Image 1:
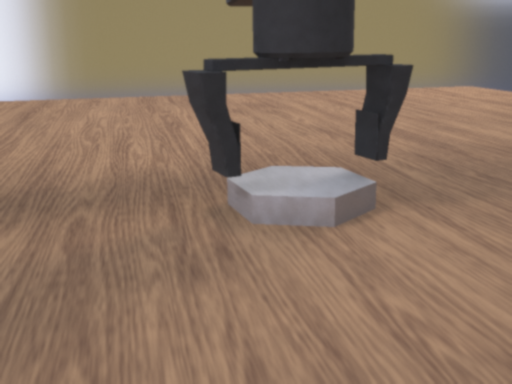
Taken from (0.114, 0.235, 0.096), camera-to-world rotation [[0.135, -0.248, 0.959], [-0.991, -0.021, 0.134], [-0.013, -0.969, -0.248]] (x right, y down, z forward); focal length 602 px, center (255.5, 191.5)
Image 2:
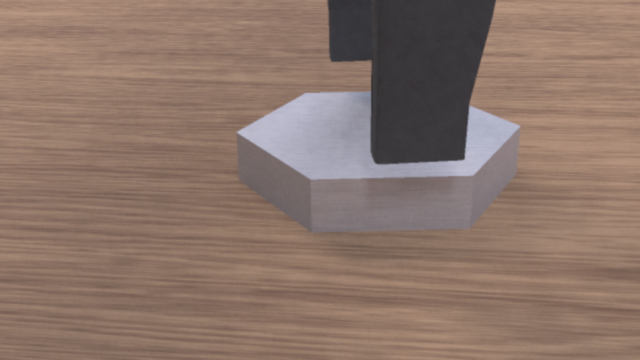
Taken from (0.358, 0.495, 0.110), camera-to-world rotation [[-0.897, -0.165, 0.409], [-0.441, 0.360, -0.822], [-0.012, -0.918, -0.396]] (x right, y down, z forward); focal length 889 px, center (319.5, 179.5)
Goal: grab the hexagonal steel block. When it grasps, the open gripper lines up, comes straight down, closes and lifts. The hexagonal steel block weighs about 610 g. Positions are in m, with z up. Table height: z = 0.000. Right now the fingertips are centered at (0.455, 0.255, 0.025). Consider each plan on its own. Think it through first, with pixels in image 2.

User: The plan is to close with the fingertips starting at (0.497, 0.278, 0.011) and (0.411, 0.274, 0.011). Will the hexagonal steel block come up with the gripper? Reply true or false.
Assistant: Open fingertips: (228, 146) and (505, 189)
Their height above the table: 0.011 m
Way in: clear.
The fingers overlap it by 0.005 m from their tips.
Width at the pads: 0.076 m
Once gripped, the pads press on it head-on.
Weight: about 610 g
Center of mass: (378, 153), 0.019 m horizontally from the middle of where it's gripped
The pads can hold that.
Answer: true

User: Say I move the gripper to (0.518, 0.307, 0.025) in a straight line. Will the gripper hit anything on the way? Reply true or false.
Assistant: Path of the gripper's tip: (385, 99) to (110, 122)
Height above the table: 0.025 m to 0.025 m
Nothing is in the way.
Answer: false
